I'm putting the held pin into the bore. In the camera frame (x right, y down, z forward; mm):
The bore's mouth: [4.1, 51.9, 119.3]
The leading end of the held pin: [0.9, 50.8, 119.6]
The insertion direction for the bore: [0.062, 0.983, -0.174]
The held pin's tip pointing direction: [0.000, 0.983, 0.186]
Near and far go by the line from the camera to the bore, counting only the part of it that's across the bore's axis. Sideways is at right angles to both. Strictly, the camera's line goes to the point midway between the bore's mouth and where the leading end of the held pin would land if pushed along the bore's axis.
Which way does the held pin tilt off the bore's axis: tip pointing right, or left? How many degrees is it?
left, 3.4 degrees

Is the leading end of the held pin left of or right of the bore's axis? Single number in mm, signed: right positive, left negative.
-3

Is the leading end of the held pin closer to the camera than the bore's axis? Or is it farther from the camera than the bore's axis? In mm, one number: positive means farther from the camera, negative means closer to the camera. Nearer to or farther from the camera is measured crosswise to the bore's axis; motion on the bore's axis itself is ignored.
0

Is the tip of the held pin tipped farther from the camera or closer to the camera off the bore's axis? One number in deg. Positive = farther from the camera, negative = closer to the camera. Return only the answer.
20.8
